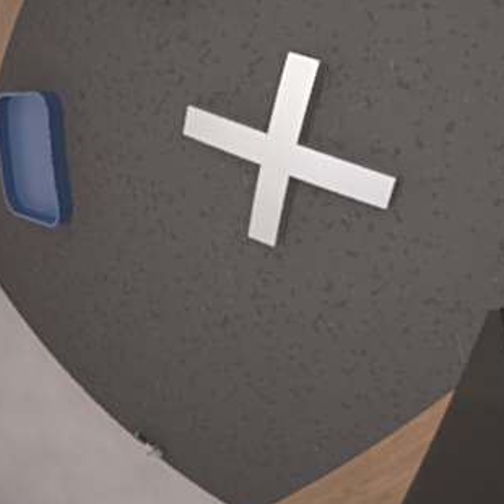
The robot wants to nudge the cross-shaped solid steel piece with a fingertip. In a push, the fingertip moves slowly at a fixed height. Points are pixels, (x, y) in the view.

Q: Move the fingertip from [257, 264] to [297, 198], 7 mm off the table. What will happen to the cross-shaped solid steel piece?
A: It slides, and turns counterclockwise by about 20° (seen from above).
